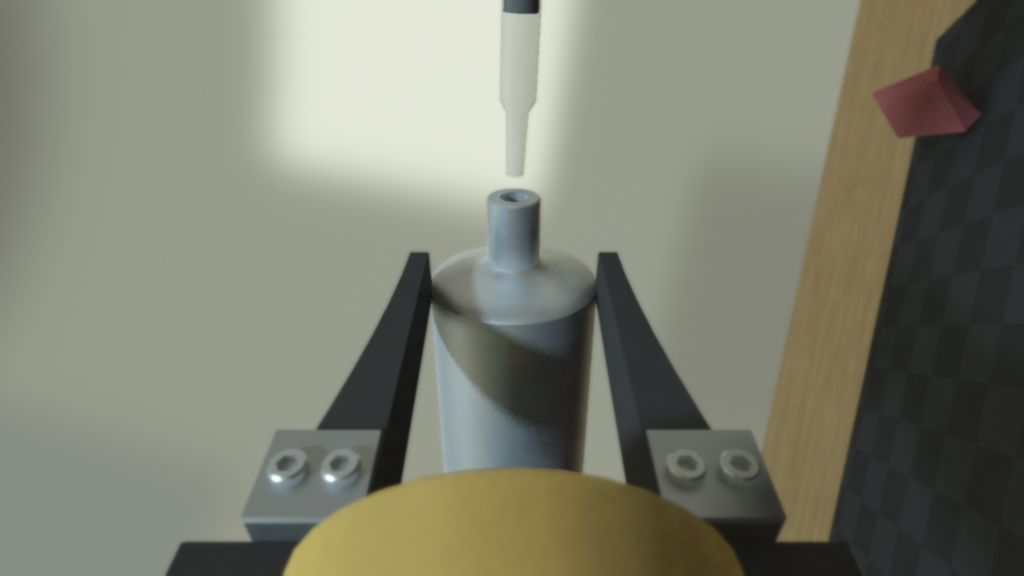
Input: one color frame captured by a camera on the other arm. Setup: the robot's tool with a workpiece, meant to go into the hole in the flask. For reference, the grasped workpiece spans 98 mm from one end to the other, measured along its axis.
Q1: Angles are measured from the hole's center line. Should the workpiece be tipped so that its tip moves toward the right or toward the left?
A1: Its tip should move toward the right.

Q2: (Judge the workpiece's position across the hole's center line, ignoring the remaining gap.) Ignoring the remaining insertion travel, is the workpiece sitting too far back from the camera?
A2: Yes.
